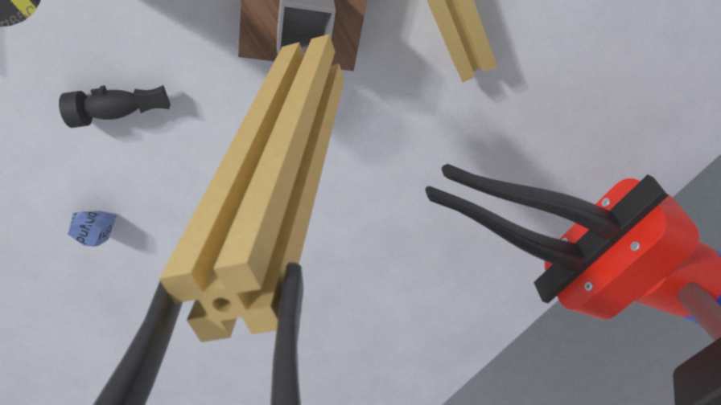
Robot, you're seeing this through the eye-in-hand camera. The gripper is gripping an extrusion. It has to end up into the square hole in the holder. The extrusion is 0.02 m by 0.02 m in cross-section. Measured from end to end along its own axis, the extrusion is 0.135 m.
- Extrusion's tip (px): (313, 63)
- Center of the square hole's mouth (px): (305, 32)
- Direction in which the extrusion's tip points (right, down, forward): [0.07, -0.58, 0.81]
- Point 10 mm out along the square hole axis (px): (306, 42)
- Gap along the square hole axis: 0.0301 m
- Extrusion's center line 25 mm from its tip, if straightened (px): (316, 94)
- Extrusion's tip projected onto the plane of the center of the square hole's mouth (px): (311, 32)
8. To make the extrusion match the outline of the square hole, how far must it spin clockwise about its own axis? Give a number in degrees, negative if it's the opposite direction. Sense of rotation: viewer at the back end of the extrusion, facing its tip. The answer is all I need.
27.1
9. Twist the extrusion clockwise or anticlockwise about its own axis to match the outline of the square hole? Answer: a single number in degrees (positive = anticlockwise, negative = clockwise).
-27.1
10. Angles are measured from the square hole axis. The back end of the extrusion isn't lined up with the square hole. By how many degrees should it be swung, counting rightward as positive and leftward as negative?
+10.1°
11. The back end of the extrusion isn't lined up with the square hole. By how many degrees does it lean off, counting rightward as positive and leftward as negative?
-10.1°
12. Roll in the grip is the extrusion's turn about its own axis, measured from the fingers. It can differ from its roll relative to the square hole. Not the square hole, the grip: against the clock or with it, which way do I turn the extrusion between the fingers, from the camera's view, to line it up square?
with
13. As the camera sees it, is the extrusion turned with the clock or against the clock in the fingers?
against
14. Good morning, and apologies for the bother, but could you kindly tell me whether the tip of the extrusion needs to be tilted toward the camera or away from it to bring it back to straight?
Toward
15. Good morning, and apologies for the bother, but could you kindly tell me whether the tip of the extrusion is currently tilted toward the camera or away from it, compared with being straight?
Away
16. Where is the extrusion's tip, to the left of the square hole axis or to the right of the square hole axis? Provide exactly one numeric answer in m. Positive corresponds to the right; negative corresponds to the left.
0.0025
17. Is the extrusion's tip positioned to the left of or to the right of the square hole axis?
Right
